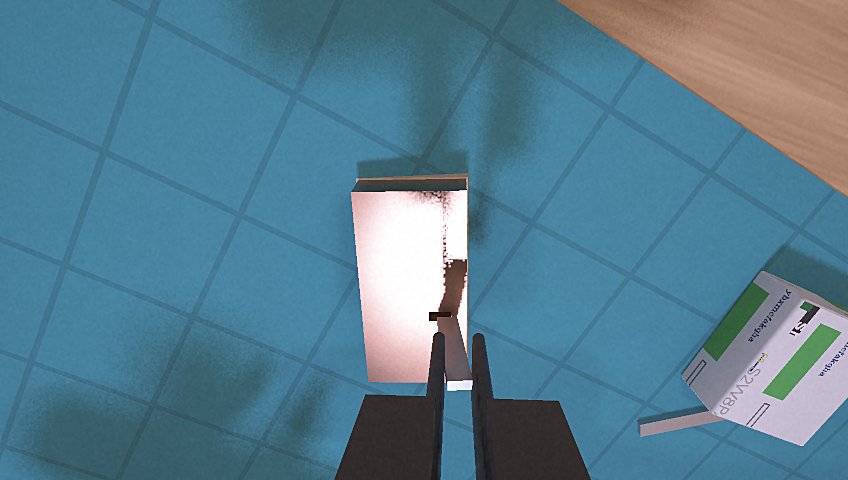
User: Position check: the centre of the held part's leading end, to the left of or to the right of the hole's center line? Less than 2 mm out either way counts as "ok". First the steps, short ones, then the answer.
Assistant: Tip at (447, 320), hole at (439, 316)
Gap along the axis ≈ 3.1 mm
Pushed straight in, it lands at (447, 316)
Its miss has a component of 7.5 px to the right
Scale that way ≈ 2.77 px/mm
Offset = 7.5 / 2.77 = 2.7 mm
Answer: Right

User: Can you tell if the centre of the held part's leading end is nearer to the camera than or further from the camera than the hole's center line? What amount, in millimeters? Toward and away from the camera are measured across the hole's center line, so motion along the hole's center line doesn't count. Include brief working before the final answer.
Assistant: Tip at (447, 320), hole at (439, 316)
Gap along the axis ≈ 3.1 mm
Pushed straight in, it lands at (447, 316)
Its miss has a component of 0.7 px nearer to the camera
Scale that way ≈ 2.38 px/mm
Offset = 0.7 / 2.38 = 0.3 mm
Answer: Nearer, 0.3 mm

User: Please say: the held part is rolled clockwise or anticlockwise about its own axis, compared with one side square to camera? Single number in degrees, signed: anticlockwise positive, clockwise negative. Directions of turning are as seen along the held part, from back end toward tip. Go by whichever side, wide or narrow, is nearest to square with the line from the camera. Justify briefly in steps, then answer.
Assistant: Across its tip, its midline runs from (437, 321) to (457, 320)
Square to the camera, that would run from (437, 322) to (457, 318)
So it's rolled about 11° clockwise
Answer: -11

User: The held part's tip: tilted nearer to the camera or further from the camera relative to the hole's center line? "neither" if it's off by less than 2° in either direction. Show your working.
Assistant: Tip at (447, 320)
30 mm back along its center line: (456, 366)
If it were straight, that would be at (445, 374)
The difference has a component of 7.3 px nearer to the camera
At about 2.72 px/mm, that's 7.3 / 2.72 = 2.7 mm
Its back end leans asin(2.7 / 30) = 5° that way, so its tip points further from the camera
Answer: Further

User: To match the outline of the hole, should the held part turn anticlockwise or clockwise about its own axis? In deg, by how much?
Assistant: Anticlockwise, 1°

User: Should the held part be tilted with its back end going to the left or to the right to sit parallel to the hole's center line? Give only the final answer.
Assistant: Left

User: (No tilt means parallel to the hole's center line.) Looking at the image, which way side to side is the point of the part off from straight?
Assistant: Left

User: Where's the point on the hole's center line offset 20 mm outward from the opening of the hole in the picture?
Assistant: (438, 349)
